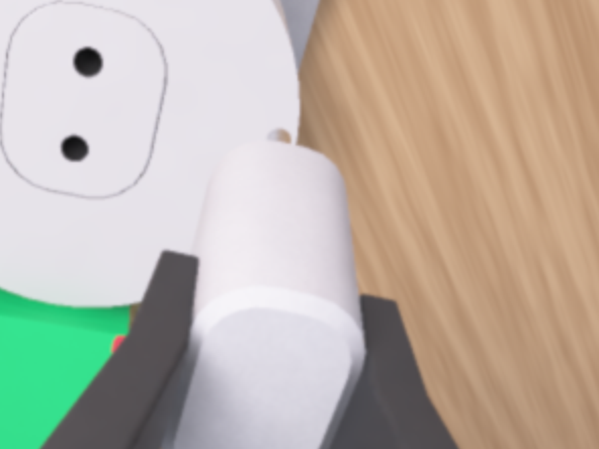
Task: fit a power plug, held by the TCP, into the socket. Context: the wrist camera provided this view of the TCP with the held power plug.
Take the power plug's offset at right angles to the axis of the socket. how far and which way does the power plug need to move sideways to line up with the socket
35.9 mm left
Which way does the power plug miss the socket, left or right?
right
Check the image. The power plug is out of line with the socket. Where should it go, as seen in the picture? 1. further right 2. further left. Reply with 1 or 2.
2
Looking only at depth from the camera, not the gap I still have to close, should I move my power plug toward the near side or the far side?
Toward the far side.
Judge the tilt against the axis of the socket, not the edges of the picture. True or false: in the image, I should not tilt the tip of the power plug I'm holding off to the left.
False
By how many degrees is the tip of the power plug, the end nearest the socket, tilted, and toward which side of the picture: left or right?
4° to the right
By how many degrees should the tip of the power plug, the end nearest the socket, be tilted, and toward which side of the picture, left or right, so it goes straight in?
4° to the left
